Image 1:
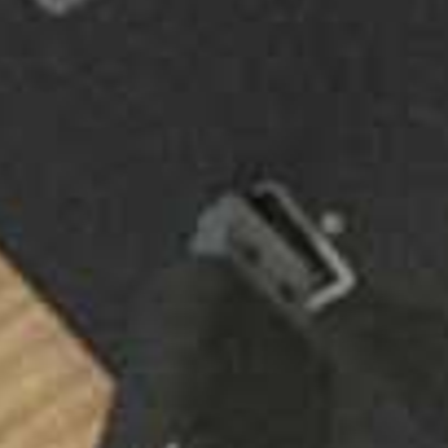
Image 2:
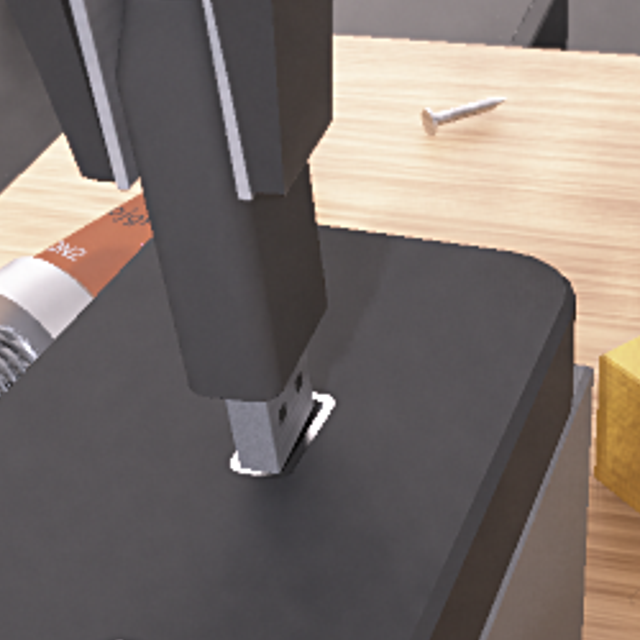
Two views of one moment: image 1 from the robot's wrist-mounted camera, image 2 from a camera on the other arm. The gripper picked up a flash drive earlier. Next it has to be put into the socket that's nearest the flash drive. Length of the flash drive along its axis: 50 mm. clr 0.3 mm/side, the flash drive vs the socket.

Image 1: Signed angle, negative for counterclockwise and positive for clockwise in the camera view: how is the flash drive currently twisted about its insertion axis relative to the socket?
-5°
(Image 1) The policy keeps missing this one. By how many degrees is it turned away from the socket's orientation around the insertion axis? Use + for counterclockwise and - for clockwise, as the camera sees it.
5°
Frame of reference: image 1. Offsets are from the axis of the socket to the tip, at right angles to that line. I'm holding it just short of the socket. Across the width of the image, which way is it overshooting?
To the left.
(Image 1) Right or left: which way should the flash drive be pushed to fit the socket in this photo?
It should be pushed to the right.
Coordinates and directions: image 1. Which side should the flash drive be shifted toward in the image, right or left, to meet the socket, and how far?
Right, 3 mm
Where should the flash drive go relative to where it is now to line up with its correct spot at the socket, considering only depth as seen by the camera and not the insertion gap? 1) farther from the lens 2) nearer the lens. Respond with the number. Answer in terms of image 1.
1
